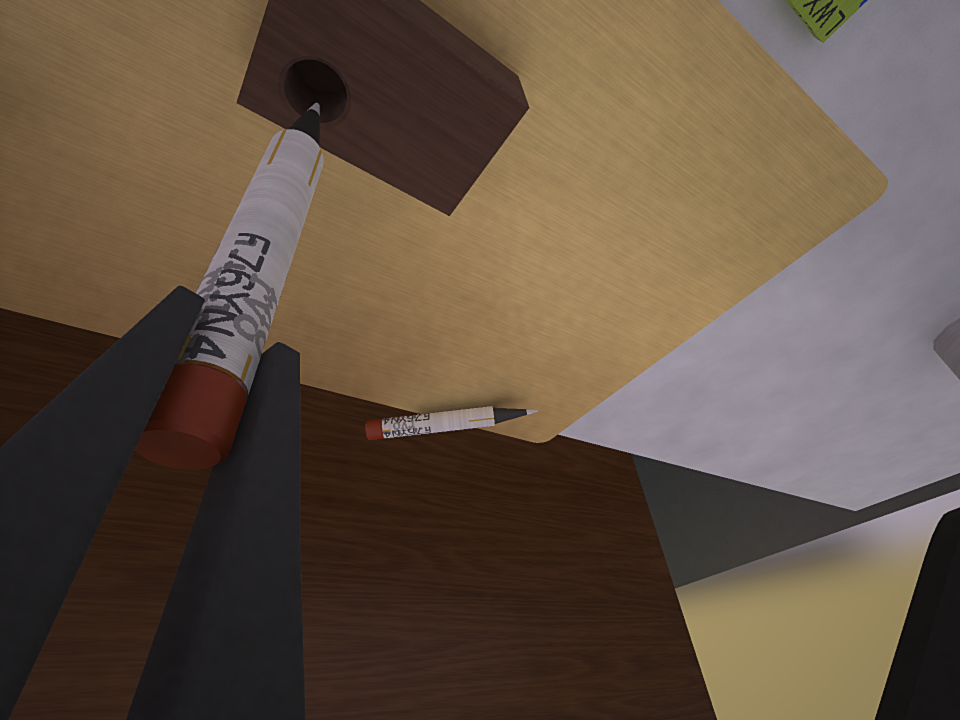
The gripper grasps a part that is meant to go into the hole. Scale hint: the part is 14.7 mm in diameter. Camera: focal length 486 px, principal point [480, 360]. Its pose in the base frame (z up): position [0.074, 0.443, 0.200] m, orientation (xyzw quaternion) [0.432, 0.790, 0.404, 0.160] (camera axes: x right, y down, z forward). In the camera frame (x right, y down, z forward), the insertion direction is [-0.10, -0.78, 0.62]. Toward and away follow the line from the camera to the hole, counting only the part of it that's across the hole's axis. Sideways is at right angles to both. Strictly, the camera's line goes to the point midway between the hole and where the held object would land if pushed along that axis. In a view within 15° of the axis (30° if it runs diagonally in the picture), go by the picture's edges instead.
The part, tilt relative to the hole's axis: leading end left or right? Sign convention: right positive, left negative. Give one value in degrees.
+3

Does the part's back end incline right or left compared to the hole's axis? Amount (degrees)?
left, 3°

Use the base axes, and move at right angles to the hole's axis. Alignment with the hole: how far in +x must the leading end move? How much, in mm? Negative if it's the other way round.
-1.2

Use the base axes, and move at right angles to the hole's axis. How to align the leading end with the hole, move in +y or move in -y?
-y

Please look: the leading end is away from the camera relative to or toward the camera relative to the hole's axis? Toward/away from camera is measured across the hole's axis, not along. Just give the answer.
away

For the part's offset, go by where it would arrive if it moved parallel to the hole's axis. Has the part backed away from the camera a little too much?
Yes

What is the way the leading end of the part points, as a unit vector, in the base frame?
[-0.01, 0.06, -1.00]

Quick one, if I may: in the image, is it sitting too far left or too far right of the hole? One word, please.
right

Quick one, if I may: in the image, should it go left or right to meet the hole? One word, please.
left

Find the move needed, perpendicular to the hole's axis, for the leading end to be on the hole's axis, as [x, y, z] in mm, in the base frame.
[-1.2, -1.4, 0.0]
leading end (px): [317, 105]
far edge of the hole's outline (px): [308, 122]
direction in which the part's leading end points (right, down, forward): [-0.04, -0.77, 0.64]
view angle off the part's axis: 26°
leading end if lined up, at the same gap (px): [314, 99]
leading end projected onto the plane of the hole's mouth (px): [318, 100]
